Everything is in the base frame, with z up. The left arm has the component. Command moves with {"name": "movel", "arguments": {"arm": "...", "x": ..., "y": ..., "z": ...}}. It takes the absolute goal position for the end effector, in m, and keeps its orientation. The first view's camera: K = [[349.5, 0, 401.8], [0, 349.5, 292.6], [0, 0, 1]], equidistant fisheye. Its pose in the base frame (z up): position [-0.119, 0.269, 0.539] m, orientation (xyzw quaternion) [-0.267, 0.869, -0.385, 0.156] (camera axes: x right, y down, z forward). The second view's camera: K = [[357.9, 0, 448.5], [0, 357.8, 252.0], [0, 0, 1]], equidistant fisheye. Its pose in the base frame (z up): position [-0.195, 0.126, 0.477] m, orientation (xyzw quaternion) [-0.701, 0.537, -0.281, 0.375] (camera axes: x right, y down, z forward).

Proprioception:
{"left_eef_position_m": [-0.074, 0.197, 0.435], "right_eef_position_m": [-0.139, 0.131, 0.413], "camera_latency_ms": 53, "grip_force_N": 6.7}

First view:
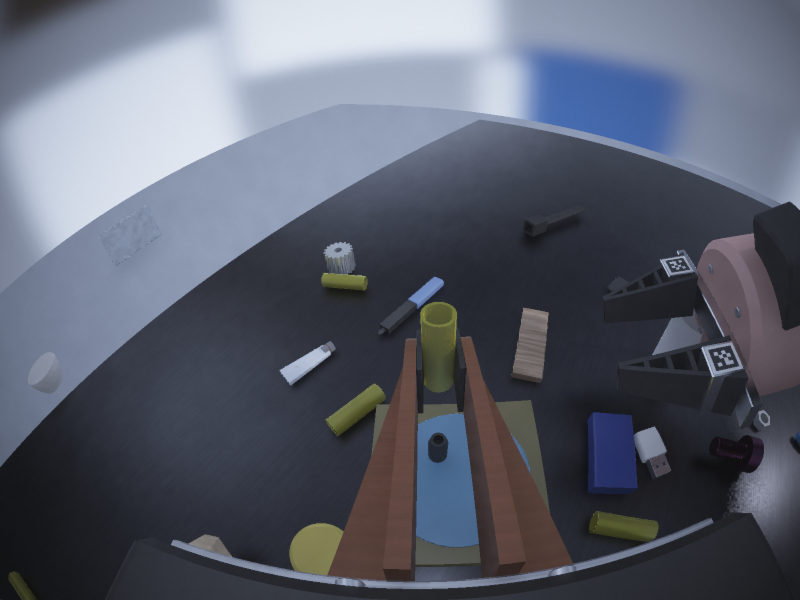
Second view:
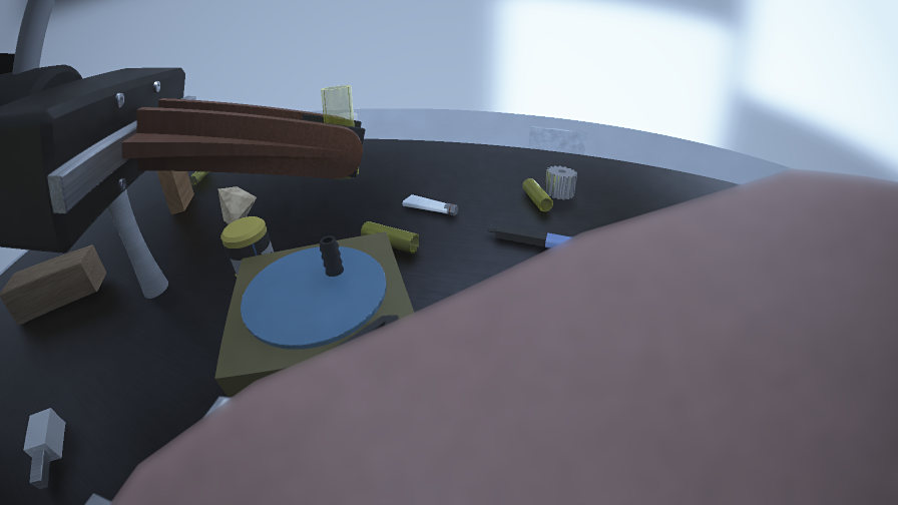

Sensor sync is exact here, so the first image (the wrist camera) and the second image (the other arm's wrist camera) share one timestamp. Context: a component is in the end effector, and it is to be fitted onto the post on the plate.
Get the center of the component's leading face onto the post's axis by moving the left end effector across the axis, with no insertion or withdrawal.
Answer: {"name": "movel", "arguments": {"arm": "left", "x": -0.081, "y": 0.207, "z": 0.435}}
